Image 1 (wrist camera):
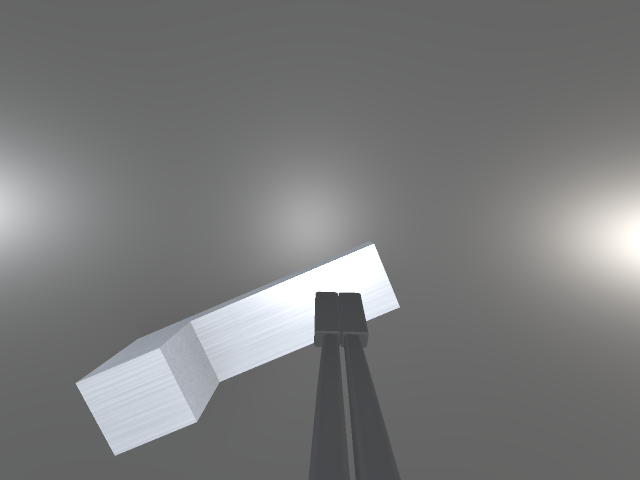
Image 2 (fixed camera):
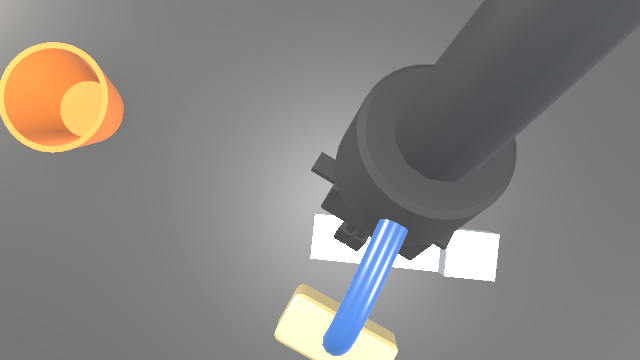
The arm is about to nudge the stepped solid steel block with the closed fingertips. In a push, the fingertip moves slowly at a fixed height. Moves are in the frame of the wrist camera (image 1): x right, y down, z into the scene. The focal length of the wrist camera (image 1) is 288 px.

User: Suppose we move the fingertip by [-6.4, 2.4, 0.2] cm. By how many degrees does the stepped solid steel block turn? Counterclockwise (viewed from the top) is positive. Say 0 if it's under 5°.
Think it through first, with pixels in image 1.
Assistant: The push goes from [337, 298] to [186, 354].
In image 1, it goes mostly left.
The center of mass is at [225, 344].
The push's line passes through the center of mass.
Pushing left, through the center of mass, slides it with almost no turn.
Answer: 0

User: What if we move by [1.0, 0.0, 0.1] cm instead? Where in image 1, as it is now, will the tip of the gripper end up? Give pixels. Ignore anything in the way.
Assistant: [362, 298]

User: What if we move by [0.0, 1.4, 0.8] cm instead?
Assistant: [336, 325]
